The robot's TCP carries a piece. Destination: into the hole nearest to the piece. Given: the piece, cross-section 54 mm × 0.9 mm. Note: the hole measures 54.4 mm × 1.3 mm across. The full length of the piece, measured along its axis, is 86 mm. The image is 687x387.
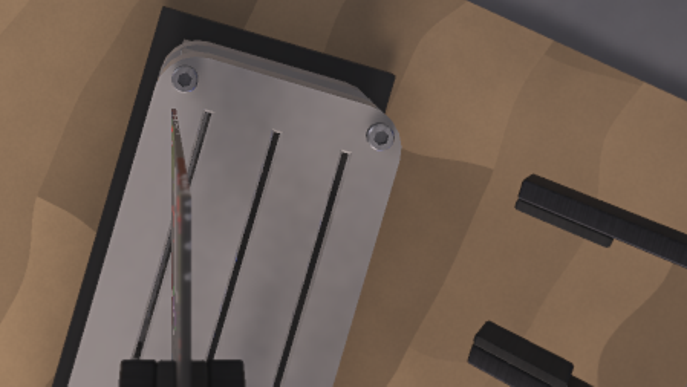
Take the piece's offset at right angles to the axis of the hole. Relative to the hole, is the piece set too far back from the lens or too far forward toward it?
Too far forward toward the lens, 2.6 mm.

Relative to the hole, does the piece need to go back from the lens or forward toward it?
Back from the lens, 2.6 mm.

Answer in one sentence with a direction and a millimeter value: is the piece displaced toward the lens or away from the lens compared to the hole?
It is displaced 2.6 mm toward the lens.

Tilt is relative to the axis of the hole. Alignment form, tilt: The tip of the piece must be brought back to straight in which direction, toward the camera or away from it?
The tip must be brought back 7° toward the camera.

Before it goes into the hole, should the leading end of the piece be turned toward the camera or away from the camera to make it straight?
toward

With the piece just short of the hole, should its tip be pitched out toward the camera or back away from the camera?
Out toward the camera

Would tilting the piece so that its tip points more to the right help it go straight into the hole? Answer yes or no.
yes

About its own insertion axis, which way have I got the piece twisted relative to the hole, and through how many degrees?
Counterclockwise, through 16 degrees.

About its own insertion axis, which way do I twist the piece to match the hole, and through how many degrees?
Clockwise, through 16 degrees.

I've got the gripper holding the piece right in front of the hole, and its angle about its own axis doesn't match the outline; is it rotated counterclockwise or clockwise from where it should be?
It's rotated 16° counterclockwise from where it should be.
